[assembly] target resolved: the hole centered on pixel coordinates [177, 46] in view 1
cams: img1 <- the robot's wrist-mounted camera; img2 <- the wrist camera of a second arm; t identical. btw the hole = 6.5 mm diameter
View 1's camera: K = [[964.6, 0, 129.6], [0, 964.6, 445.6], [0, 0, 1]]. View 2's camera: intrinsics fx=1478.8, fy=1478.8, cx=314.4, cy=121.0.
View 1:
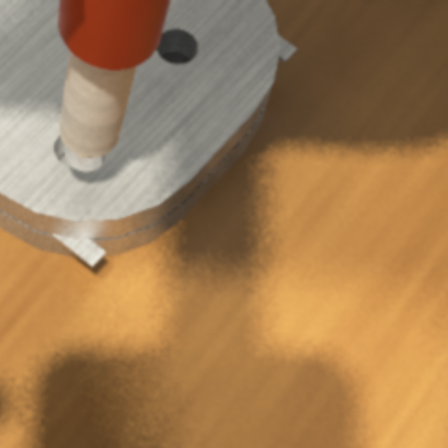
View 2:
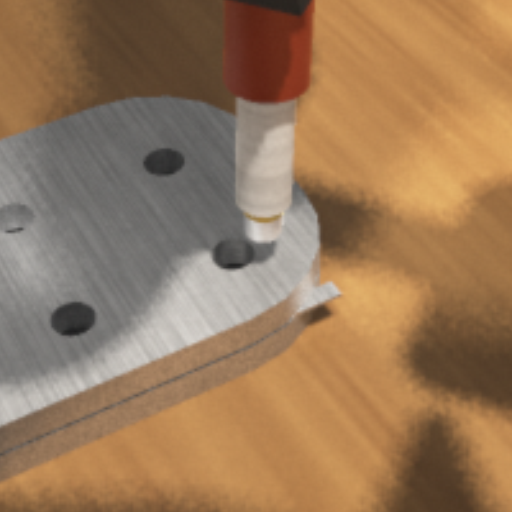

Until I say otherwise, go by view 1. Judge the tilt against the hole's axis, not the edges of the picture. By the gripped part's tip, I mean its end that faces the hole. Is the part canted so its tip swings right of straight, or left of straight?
Left

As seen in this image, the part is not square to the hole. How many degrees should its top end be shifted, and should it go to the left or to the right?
6 degrees, to the left

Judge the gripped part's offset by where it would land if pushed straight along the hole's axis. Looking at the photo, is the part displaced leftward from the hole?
Yes

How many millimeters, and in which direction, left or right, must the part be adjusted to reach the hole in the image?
11.9 mm, right

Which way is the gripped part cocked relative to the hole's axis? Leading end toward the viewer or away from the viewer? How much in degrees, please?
1° away

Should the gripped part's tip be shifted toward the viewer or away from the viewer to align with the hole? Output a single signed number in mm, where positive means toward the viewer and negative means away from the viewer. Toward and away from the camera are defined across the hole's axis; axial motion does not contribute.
-23.8

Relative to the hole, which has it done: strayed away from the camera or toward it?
toward

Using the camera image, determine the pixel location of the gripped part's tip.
(84, 154)

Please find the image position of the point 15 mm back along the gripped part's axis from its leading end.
(97, 88)

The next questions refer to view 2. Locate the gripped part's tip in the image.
(262, 230)

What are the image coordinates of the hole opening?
(164, 161)

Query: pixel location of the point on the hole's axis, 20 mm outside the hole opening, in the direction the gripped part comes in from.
(154, 62)

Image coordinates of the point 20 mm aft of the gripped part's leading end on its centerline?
(265, 118)

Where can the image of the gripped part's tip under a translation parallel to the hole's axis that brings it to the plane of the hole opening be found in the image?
(263, 255)

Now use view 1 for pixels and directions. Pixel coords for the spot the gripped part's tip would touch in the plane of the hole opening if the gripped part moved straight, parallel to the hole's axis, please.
(84, 175)
